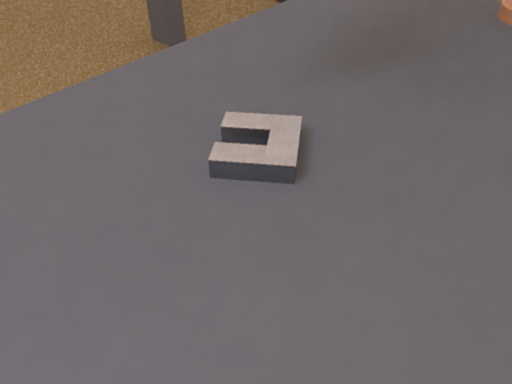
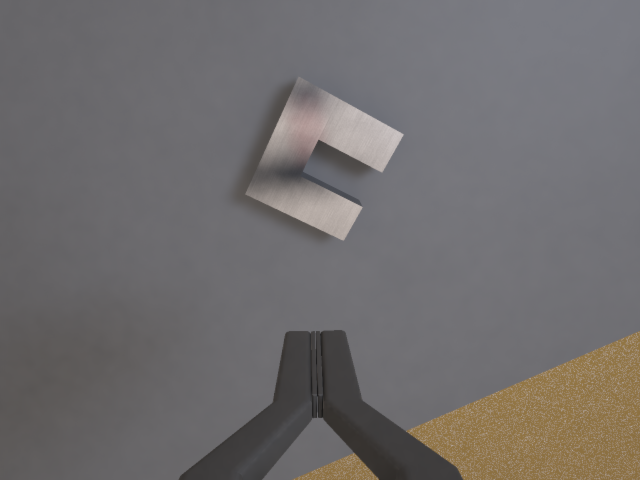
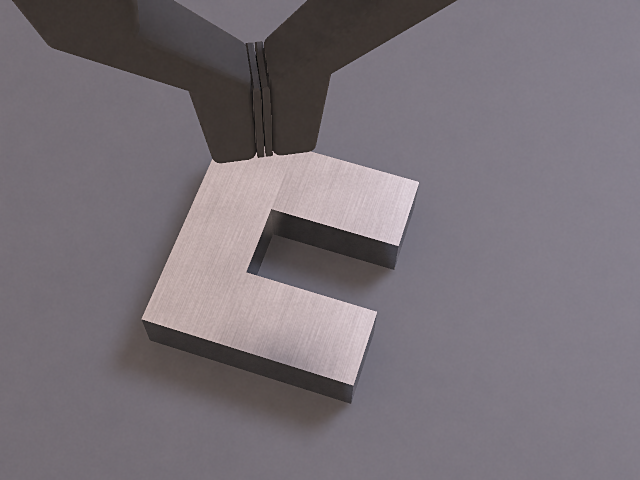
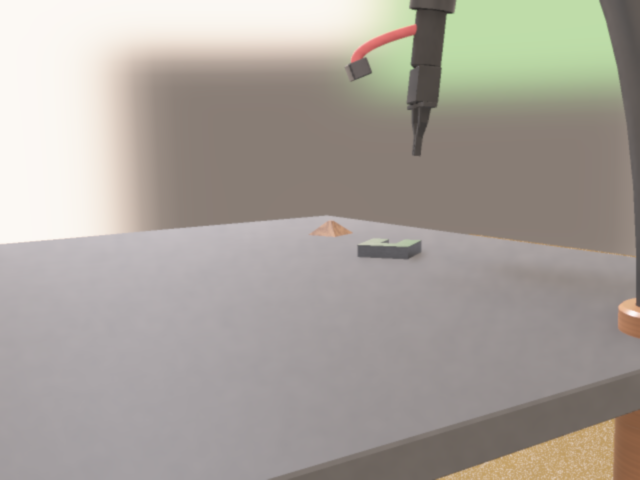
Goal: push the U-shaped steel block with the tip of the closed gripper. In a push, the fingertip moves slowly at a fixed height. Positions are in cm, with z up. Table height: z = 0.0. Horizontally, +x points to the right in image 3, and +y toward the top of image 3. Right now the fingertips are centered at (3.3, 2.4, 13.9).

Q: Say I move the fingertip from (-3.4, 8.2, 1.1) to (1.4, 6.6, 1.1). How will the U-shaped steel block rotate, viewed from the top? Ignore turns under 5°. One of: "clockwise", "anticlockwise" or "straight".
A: straight
